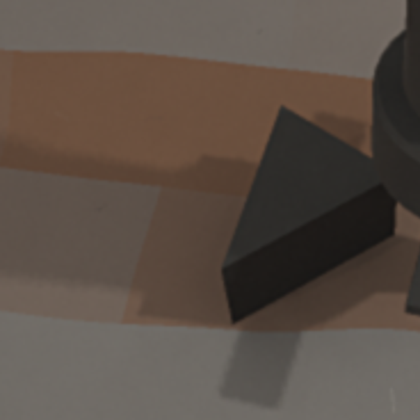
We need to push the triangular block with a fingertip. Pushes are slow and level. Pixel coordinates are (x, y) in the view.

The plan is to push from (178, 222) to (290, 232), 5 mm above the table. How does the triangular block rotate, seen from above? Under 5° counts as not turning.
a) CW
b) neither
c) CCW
b
